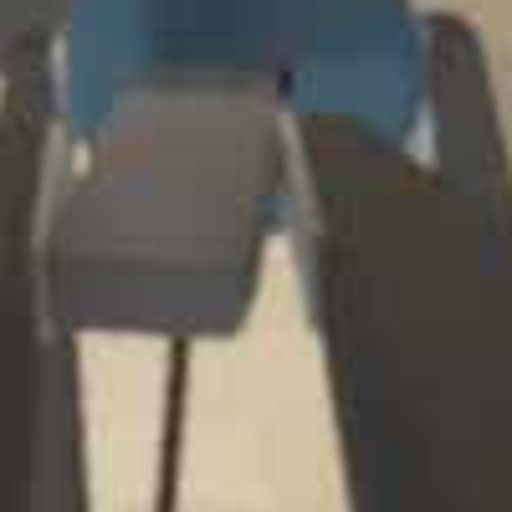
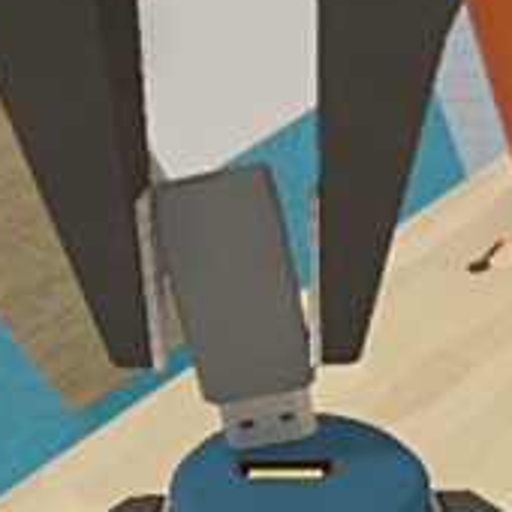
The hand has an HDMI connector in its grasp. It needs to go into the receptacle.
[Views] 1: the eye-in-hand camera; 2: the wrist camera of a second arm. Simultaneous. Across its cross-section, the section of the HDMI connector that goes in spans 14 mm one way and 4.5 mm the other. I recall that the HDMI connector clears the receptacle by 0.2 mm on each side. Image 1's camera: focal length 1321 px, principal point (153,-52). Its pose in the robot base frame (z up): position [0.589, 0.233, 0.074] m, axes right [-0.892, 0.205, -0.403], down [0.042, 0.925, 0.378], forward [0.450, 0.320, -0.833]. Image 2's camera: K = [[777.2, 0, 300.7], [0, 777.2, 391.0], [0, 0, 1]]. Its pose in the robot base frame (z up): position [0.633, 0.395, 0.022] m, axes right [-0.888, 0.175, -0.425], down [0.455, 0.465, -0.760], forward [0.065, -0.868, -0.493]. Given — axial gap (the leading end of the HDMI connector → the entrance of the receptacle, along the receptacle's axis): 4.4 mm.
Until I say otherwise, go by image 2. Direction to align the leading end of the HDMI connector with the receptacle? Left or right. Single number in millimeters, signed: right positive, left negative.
1.8
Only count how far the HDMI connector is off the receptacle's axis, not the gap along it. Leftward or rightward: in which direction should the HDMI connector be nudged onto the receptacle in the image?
Rightward
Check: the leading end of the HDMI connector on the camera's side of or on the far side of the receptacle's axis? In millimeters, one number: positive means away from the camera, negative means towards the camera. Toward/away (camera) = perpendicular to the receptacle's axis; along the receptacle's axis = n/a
2.4
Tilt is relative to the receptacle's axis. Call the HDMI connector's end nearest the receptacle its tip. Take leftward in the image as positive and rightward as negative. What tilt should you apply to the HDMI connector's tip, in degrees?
10.2°
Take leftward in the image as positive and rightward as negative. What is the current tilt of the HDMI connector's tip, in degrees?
-10.2°
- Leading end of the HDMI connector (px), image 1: (211,88)
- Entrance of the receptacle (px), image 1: (226,91)
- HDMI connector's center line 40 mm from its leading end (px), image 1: (145,294)
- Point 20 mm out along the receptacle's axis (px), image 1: (238,175)
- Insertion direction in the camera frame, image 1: [-0.01, -0.30, 0.95]
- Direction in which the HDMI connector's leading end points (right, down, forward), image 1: [0.17, -0.31, 0.94]
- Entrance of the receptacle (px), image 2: (285,469)
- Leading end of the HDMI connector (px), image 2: (272,437)
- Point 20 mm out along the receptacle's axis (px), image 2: (282,350)
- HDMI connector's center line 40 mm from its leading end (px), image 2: (209,180)
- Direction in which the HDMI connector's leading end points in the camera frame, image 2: [0.19, 0.87, 0.45]
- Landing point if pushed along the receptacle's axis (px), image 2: (273,461)
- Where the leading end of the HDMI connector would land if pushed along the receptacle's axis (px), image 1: (209,72)
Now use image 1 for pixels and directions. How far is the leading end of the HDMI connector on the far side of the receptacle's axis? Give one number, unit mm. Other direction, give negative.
-2.5
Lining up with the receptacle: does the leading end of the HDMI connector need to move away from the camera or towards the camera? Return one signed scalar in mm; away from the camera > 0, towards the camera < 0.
2.5
